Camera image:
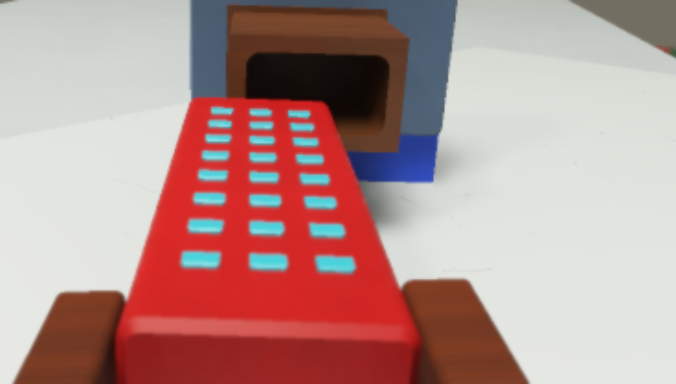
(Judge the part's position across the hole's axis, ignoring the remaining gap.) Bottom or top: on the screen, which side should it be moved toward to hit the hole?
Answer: top

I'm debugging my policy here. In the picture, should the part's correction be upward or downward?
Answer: Upward

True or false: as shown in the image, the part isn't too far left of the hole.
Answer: False

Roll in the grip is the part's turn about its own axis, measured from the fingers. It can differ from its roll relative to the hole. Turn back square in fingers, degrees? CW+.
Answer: -4°
